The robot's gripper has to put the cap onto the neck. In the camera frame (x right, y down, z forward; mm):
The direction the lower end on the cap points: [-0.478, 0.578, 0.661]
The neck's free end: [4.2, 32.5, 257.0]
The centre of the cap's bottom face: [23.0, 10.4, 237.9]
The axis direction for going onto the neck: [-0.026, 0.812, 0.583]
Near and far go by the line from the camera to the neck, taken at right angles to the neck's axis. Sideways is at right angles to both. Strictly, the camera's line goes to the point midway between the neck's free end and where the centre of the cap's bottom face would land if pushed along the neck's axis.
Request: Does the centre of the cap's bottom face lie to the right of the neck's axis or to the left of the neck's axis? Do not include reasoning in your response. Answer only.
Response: Right
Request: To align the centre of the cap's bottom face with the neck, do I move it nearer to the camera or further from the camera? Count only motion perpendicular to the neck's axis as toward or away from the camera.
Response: Further
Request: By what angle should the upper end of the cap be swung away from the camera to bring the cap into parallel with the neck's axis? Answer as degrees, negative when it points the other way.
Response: 10
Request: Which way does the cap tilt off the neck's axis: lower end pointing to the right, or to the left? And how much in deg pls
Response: Left, 28 deg
